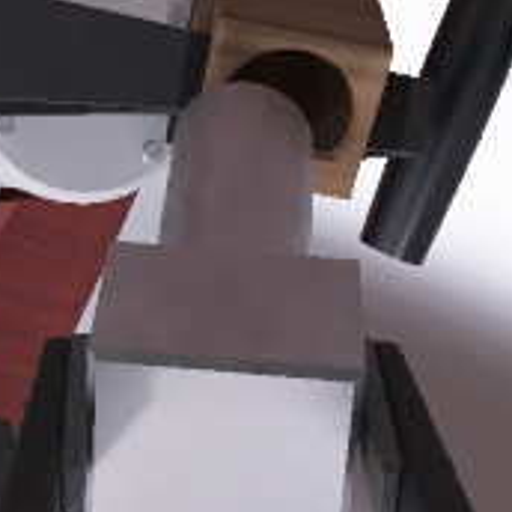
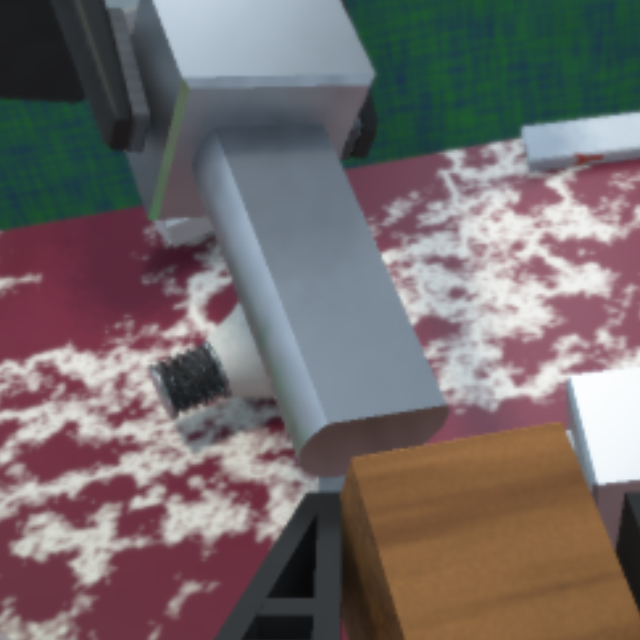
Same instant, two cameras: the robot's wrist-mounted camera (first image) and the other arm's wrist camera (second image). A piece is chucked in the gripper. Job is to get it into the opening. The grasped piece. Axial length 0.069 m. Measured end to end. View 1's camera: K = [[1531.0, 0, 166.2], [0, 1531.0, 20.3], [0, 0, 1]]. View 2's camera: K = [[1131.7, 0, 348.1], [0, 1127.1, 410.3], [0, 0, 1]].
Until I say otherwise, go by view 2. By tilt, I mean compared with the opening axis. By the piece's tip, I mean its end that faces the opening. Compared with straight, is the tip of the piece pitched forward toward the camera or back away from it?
The tip is pitched back away from the camera.
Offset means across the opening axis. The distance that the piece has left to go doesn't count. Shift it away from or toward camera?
Away
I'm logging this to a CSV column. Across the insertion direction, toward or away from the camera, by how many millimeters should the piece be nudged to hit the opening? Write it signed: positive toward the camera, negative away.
-4
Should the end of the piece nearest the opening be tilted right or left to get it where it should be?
left
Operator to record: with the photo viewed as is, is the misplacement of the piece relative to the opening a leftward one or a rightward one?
Leftward
